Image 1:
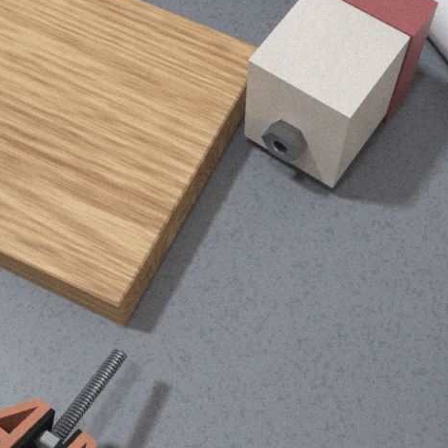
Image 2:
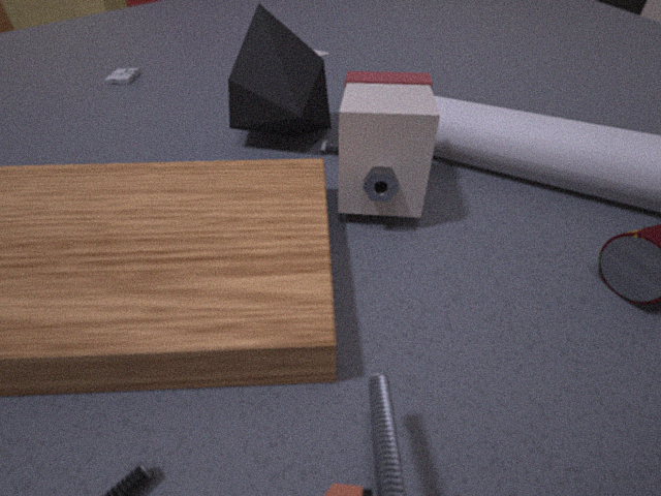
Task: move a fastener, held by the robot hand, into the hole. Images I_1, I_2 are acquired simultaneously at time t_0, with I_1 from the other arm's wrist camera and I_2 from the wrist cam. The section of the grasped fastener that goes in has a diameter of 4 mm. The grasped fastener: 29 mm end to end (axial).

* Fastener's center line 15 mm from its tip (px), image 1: (83, 401)
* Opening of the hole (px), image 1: (279, 147)
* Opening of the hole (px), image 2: (380, 188)
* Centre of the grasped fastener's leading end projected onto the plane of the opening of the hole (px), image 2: (380, 188)
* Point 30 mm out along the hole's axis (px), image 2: (380, 244)
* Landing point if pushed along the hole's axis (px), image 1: (279, 147)
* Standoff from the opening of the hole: 70.0 mm
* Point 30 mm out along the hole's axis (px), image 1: (216, 229)
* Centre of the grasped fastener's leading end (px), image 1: (120, 353)
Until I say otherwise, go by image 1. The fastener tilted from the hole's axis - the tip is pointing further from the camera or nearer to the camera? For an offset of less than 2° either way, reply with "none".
Further
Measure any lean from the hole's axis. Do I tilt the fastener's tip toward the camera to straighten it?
Yes.
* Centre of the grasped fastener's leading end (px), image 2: (378, 380)
